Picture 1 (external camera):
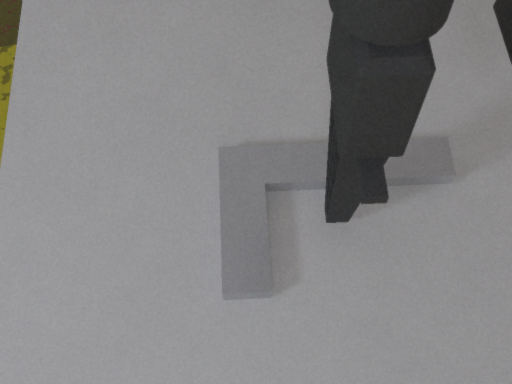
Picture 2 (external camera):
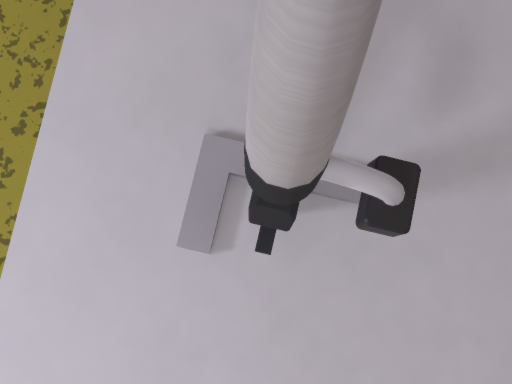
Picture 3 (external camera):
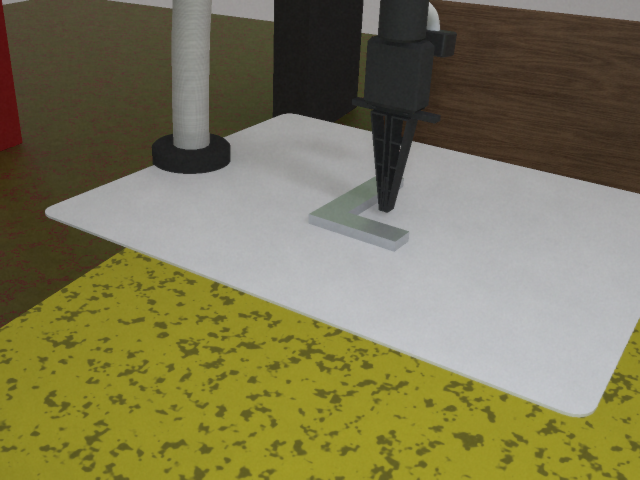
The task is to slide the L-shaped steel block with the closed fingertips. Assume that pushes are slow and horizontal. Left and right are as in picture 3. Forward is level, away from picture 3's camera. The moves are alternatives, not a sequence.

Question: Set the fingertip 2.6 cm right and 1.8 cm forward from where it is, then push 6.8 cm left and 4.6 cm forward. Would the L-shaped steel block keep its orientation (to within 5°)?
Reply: No

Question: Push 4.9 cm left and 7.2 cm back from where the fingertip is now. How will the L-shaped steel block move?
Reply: It slides, and turns clockwise by about 10° (seen from above).

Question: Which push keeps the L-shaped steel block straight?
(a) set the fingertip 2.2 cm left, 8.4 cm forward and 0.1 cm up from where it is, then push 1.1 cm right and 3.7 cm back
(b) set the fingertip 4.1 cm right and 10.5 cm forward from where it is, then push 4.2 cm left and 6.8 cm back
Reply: (b)

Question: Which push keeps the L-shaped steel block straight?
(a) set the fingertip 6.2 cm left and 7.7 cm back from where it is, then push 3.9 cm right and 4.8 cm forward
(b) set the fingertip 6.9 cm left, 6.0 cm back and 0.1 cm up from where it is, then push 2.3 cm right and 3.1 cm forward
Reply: (b)

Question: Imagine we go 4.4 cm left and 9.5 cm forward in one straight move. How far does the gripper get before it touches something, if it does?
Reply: About 1.8 cm

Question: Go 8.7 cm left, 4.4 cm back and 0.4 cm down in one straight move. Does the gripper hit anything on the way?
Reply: Yes
